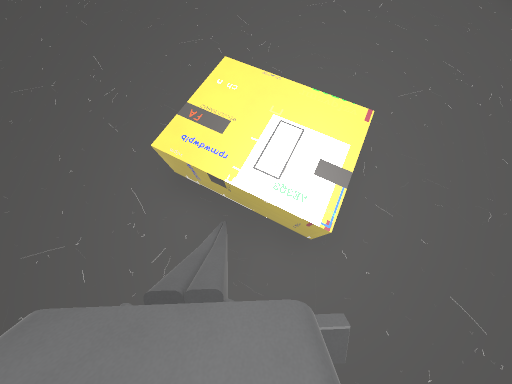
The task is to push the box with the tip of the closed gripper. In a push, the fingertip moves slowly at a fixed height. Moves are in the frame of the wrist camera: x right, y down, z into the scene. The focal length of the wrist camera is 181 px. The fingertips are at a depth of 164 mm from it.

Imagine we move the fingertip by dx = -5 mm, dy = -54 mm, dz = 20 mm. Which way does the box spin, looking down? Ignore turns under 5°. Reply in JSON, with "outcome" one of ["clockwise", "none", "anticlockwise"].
{"outcome": "clockwise"}
